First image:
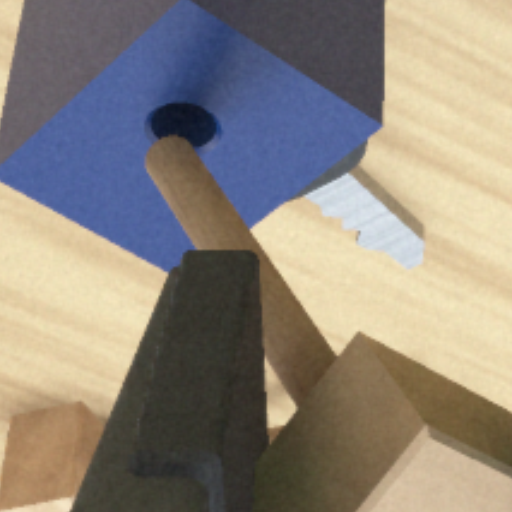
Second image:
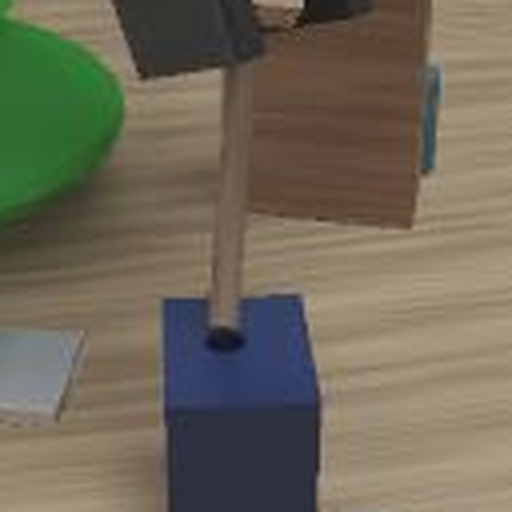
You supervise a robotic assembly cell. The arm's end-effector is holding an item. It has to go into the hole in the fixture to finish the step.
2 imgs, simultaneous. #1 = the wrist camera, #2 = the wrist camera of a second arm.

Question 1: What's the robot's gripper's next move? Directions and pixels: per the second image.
Swing the item's tail end 4.5° left and 28.5° towards the camera, pivoting on its tip. Move the item 1 mm away from the camera. Then push it straight in.
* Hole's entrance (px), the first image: (183, 129)
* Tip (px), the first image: (169, 159)
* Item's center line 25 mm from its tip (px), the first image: (261, 297)
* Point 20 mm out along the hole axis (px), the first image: (164, 299)
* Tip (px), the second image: (223, 326)
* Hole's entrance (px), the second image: (225, 339)
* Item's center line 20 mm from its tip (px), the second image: (232, 195)
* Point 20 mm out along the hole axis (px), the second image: (224, 225)
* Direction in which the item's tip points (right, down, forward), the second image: [-0.07, 1.00, 0.01]
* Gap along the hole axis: 3 mm
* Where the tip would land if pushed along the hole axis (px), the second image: (223, 343)
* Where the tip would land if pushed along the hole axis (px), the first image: (172, 133)
